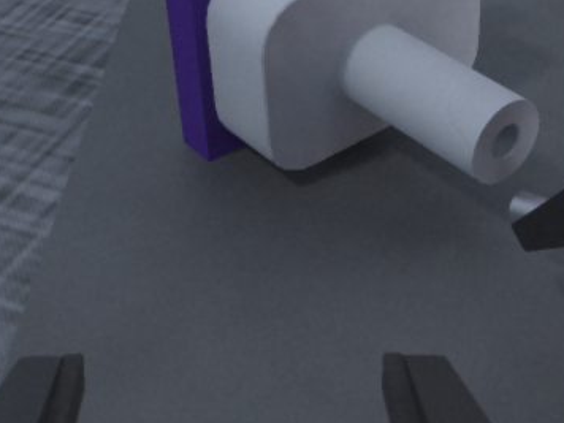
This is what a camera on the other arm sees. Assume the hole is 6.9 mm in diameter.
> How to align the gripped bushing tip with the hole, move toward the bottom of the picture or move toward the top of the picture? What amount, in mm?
up, 9 mm
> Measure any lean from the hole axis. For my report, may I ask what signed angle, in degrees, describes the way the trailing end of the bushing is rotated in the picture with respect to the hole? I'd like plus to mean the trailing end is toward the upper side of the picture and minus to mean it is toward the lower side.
+12°
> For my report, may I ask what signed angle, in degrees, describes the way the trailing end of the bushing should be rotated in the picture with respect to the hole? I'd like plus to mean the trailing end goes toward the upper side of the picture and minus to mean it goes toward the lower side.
-12°
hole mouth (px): x=506, y=142
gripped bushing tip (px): x=519, y=206
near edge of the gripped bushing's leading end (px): x=511, y=202
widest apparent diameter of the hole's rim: 37 px
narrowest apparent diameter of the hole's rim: 20 px
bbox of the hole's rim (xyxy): [492, 125, 519, 159]
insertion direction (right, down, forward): [-0.60, -0.43, 0.67]
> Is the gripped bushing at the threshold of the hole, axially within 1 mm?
no
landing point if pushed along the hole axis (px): x=487, y=186
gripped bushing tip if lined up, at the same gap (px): x=539, y=162
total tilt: 13°
